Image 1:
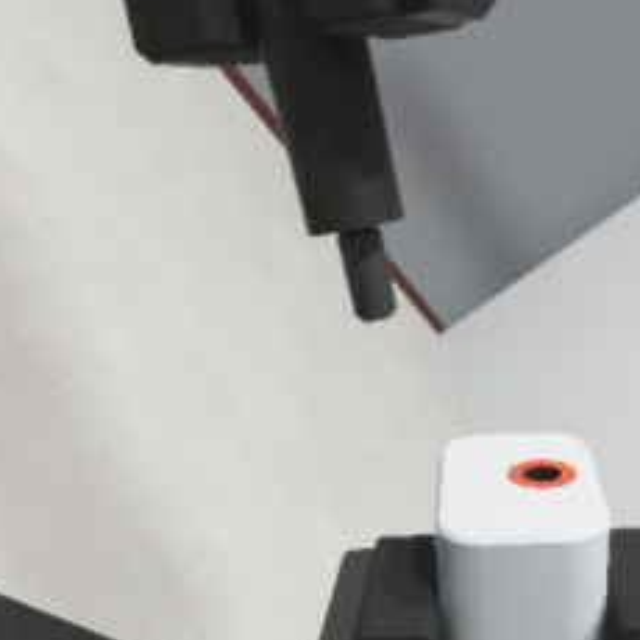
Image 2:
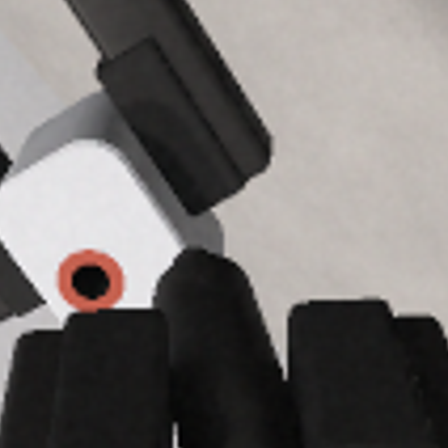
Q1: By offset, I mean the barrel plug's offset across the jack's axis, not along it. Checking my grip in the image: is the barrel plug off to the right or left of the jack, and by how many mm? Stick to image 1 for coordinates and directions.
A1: Left, 21.1 mm
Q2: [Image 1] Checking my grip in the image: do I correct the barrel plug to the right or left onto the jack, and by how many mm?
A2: Right, 21.1 mm
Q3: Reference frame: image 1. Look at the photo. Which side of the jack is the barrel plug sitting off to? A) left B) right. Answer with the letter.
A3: A
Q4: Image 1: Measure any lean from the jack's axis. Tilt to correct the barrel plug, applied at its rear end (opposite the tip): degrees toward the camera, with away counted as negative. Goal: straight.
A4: 4°
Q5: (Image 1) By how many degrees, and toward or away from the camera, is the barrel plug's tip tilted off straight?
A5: 4 degrees, toward the camera.
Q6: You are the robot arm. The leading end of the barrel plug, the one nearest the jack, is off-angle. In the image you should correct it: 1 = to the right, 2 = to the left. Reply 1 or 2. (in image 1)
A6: 2
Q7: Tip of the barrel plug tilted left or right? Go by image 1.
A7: Right
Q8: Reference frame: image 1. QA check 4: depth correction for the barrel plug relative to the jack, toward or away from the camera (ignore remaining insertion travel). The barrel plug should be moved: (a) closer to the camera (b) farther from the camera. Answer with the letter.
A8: b
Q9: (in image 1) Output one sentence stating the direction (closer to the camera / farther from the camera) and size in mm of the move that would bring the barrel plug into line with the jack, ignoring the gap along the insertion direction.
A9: Move it 1.9 mm farther from the camera.
